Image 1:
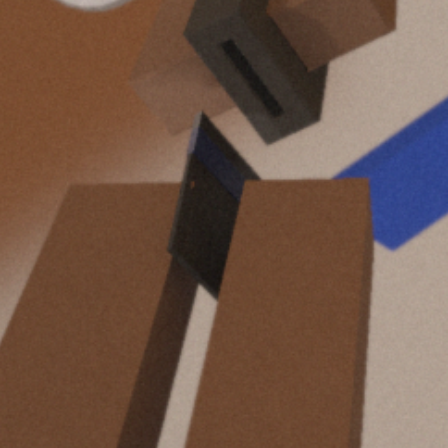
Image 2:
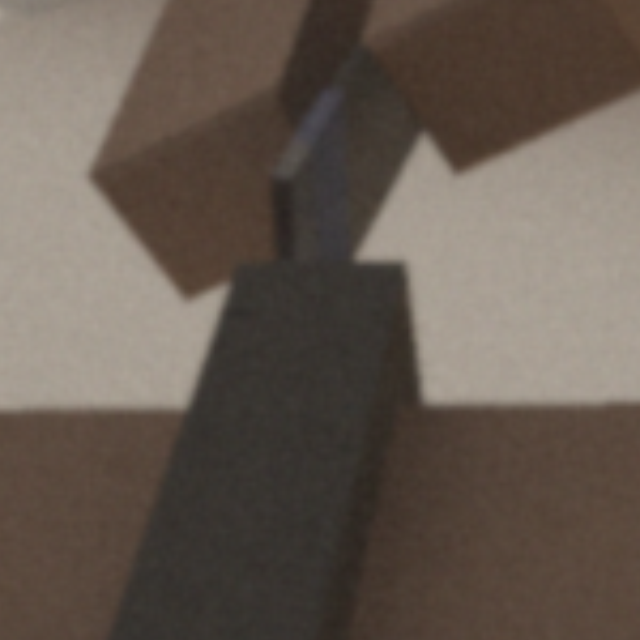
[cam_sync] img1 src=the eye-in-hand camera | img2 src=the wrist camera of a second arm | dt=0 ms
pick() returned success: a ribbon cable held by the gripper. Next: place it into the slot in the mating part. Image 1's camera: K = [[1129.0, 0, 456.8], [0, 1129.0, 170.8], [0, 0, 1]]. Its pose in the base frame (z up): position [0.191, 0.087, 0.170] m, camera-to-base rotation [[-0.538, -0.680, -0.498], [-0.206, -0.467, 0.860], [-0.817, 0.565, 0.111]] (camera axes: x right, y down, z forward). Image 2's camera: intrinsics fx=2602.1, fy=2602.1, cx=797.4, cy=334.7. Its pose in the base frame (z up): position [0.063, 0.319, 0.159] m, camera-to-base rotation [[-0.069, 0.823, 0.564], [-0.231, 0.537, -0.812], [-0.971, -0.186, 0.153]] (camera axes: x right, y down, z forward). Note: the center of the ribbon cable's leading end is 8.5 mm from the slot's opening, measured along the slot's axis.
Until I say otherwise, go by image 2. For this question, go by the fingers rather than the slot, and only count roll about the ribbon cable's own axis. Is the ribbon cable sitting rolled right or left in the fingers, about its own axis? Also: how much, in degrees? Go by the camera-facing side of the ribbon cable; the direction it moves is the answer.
Right, 31°
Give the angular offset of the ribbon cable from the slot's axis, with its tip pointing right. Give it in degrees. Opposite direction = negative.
-7
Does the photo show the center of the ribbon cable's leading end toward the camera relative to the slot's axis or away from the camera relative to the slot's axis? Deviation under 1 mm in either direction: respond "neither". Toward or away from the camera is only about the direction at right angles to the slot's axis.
Toward
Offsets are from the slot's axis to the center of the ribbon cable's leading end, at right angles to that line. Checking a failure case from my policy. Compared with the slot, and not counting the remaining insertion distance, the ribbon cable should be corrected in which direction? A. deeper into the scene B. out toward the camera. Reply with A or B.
A
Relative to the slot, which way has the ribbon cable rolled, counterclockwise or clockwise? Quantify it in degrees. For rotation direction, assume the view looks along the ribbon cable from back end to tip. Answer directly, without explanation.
Counterclockwise, 4°
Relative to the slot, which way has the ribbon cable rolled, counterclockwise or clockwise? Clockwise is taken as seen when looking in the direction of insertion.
Counterclockwise
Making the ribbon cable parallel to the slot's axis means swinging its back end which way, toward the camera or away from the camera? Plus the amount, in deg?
0°
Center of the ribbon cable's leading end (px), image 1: x=229, y=147
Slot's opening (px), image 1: x=253, y=80
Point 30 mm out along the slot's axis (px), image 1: x=216, y=228
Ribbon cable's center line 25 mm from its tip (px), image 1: x=211, y=264
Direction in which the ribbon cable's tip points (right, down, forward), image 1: [-0.10, -0.50, 0.86]
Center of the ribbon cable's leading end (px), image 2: x=285, y=275
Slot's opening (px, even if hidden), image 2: x=345, y=413
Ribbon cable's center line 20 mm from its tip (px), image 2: x=383, y=104
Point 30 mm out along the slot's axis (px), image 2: x=421, y=119
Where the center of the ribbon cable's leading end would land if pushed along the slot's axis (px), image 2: x=256, y=367
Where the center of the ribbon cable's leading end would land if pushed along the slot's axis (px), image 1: x=238, y=110
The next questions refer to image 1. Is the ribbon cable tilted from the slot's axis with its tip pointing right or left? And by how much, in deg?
Left, 3°
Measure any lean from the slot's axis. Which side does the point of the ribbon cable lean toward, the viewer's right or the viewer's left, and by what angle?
The viewer's left, 3°
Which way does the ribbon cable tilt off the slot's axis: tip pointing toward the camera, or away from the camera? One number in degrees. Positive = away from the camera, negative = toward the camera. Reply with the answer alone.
+7
